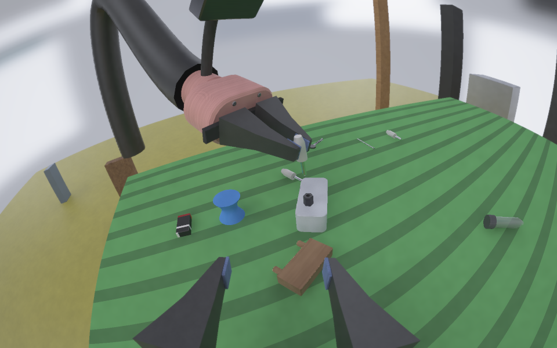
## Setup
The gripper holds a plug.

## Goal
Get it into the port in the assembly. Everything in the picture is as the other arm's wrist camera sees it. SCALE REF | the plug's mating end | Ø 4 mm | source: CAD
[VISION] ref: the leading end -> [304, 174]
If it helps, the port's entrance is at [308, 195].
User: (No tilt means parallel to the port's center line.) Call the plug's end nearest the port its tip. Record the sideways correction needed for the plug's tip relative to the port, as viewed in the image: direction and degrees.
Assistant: Left, 5.1°
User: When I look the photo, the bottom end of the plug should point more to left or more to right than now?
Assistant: left
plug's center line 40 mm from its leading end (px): [298, 138]
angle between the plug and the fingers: 68.7 degrees
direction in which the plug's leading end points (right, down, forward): [0.20, 0.81, 0.55]
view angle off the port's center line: 52.1 degrees
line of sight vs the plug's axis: 55.0 degrees
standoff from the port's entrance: 24.2 mm
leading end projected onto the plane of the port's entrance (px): [305, 194]
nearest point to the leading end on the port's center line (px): [307, 175]
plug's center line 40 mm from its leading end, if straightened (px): [302, 136]
